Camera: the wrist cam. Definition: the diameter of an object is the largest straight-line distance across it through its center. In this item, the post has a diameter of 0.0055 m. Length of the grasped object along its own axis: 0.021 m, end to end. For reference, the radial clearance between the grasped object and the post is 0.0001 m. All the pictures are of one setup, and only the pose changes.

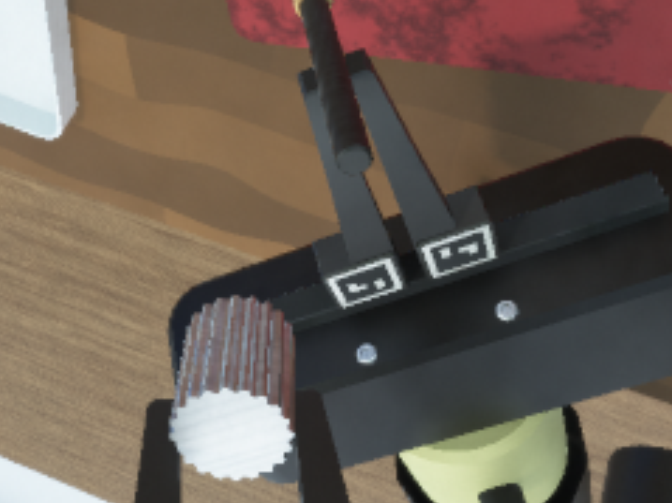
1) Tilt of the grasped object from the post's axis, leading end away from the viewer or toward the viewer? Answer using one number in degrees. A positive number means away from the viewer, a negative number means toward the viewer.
+11

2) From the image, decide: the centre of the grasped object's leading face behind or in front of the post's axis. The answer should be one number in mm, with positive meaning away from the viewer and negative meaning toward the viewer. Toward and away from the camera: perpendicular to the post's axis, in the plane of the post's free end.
+19.9

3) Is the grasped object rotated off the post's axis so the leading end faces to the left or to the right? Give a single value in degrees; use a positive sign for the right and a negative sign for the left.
+5

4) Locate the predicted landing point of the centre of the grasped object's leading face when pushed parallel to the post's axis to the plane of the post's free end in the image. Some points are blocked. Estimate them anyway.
(235, 279)

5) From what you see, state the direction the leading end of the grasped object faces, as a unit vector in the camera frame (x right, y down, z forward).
[0.08, -0.53, 0.85]

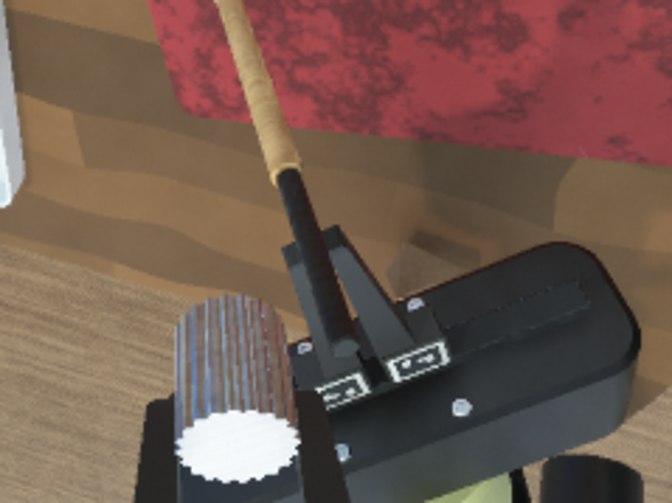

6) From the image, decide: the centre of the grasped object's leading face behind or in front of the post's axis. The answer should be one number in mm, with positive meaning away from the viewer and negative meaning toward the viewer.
-22.4

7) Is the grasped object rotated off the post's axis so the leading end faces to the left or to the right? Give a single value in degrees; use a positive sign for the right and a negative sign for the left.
+6

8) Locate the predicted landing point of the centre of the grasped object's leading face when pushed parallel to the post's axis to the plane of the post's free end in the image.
(221, 289)

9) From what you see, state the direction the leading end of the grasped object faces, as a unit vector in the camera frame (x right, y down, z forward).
[-0.04, -0.67, 0.74]

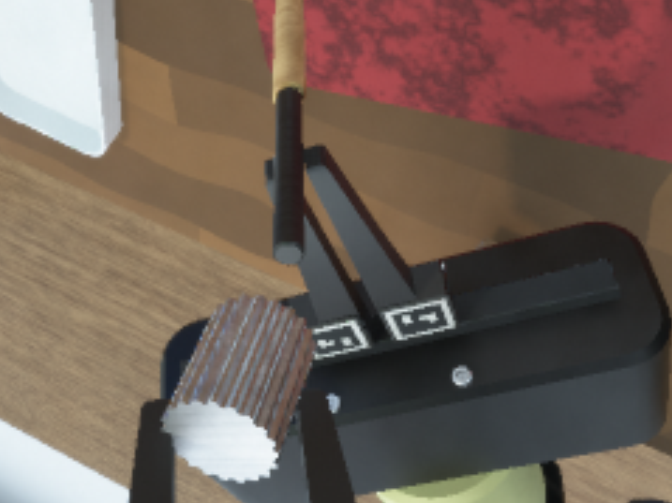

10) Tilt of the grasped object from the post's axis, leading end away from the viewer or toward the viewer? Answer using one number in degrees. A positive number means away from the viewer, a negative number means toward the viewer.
+1

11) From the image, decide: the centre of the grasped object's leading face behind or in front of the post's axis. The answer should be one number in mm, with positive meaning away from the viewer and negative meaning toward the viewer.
-2.3

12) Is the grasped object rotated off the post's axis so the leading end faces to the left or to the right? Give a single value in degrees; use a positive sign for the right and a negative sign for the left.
+15

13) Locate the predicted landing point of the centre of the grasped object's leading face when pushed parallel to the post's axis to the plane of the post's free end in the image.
(266, 244)

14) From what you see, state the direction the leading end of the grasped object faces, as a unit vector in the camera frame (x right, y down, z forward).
[0.32, -0.62, 0.72]

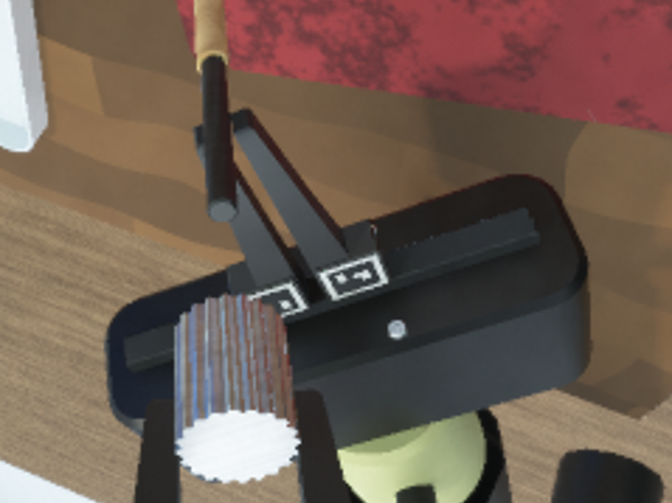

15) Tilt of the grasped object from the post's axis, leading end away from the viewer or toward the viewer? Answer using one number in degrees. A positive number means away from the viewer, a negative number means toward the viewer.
0

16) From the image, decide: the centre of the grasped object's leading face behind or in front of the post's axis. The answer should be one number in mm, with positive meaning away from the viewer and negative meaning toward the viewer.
0.0

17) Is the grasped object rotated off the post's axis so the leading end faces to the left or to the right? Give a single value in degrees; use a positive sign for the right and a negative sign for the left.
0

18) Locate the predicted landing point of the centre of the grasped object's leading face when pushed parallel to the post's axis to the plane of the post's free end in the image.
(222, 212)

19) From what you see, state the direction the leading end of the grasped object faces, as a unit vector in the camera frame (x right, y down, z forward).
[-0.04, -0.67, 0.74]
